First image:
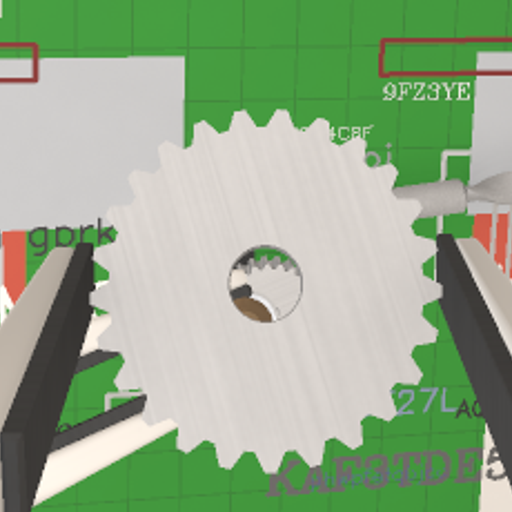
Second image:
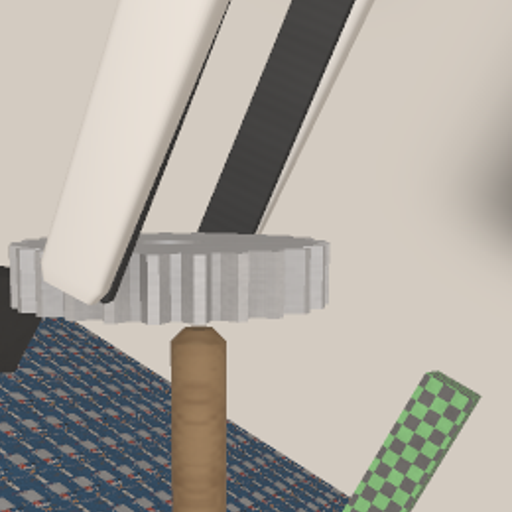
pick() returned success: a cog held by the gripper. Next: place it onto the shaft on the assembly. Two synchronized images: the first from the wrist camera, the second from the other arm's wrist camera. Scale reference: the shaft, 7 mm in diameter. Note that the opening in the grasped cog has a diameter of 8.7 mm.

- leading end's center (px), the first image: (265, 284)
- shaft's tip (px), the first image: (245, 327)
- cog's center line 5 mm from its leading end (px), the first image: (265, 283)
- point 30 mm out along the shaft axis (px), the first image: (241, 332)
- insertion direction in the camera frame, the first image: [0.02, 0.27, 0.96]
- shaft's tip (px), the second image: (198, 328)
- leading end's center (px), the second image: (170, 301)
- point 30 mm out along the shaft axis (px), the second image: (197, 81)
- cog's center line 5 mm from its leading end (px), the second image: (170, 262)
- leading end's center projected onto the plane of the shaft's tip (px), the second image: (170, 323)
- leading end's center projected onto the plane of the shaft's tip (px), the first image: (265, 285)

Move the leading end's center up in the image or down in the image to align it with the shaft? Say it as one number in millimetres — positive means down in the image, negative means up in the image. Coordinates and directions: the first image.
5

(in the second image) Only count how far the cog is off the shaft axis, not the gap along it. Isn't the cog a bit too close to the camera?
No

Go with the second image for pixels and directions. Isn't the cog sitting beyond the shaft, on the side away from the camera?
Yes
